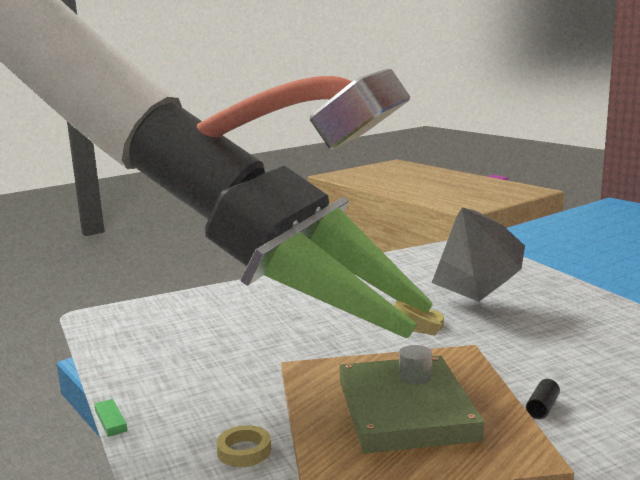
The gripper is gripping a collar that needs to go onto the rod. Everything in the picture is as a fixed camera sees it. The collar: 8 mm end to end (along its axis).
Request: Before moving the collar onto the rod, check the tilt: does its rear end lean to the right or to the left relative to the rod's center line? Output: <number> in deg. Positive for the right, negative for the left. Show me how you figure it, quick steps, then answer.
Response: Bottom at (413, 323)
10 mm back along its center line: (420, 309)
If it were straight, that would be at (413, 308)
The difference has a component of 7.0 px to the right
At about 1.63 px/mm, that's 7.0 / 1.63 = 4.3 mm
Its rear end leans asin(4.3 / 10) = 25° that way, so its bottom points to the left
Answer: 25
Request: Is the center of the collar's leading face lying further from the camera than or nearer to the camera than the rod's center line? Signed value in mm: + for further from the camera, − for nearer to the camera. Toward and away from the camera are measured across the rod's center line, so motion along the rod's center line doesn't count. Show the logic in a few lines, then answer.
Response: Bottom at (413, 323), rod at (415, 351)
Gap along the axis ≈ 16.9 mm
Pushed straight on, it lands at (412, 348)
Its miss has a component of 3.2 px further from the camera
Scale that way ≈ 0.7 px/mm
Offset = 3.2 / 0.7 = 4.6 mm
Answer: 4.6
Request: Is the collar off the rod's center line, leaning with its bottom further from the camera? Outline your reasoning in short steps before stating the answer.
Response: Bottom at (413, 323)
10 mm back along its center line: (420, 309)
If it were straight, that would be at (413, 308)
The difference has a component of 1.4 px further from the camera
At about 0.62 px/mm, that's 1.4 / 0.62 = 2.3 mm
Its rear end leans asin(2.3 / 10) = 13° that way, so its bottom points nearer to the camera
Answer: no
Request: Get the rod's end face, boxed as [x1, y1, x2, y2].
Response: [399, 344, 431, 359]
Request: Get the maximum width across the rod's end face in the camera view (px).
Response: 33 px
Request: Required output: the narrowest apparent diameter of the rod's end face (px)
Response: 14 px
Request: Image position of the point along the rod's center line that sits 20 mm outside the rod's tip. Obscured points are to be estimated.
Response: (415, 322)
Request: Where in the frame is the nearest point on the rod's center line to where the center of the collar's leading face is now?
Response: (415, 326)
